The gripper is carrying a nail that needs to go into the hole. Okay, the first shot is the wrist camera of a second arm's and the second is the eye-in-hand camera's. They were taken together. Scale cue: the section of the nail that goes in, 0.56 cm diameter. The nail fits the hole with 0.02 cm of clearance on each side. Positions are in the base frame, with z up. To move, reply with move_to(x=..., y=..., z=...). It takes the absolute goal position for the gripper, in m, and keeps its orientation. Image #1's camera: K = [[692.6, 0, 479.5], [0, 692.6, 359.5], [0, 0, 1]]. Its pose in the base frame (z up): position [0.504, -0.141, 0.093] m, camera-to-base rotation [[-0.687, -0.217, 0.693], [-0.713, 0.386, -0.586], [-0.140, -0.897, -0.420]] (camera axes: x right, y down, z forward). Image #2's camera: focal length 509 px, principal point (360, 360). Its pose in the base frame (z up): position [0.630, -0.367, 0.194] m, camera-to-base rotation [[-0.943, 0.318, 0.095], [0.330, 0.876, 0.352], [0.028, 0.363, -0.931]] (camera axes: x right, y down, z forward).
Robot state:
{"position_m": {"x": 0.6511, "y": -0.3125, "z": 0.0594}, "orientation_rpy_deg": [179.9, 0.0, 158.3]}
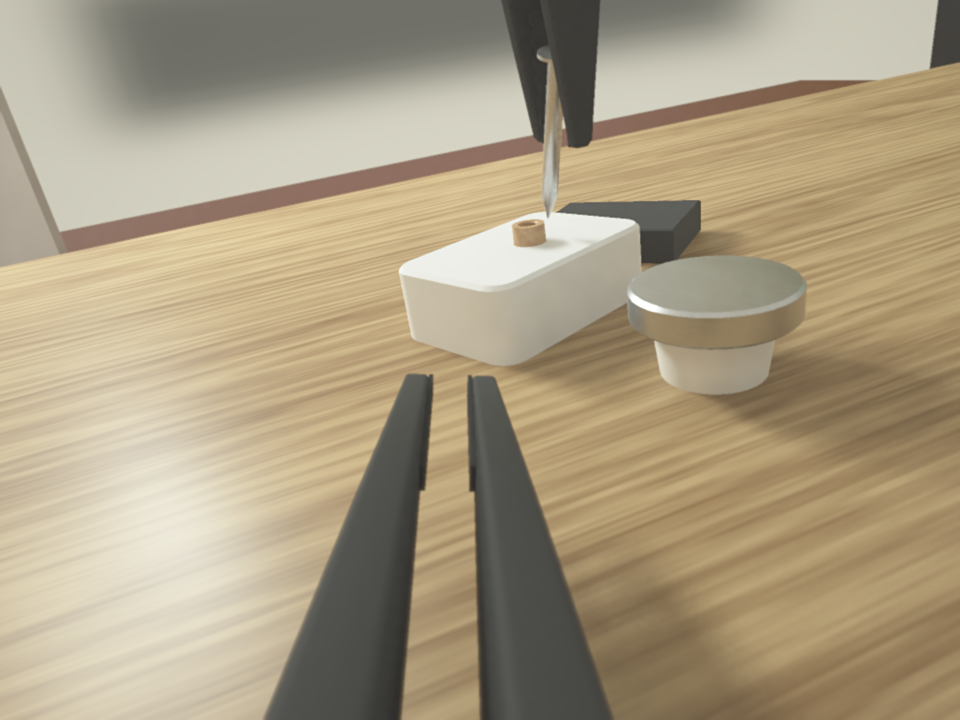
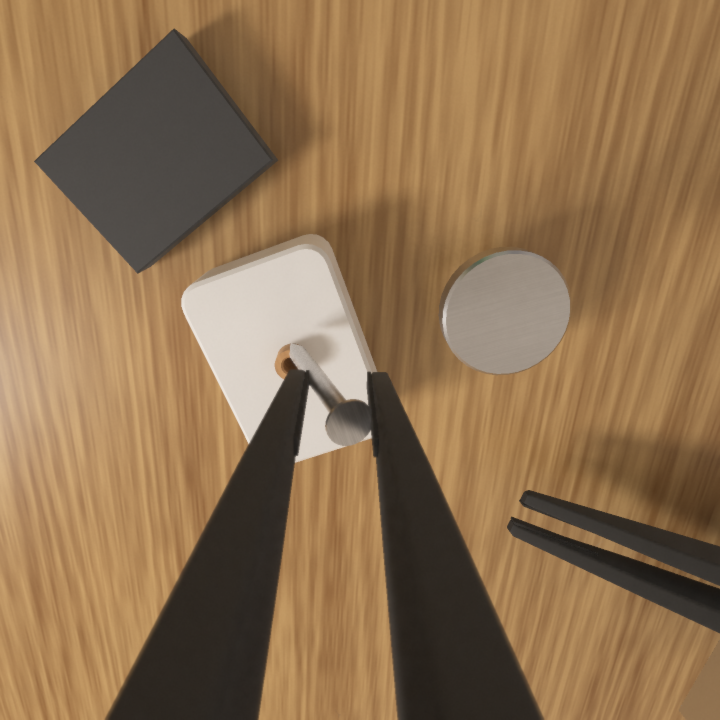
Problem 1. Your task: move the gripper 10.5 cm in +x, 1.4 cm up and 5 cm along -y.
move_to(x=0.7561, y=-0.3625, z=0.0734)
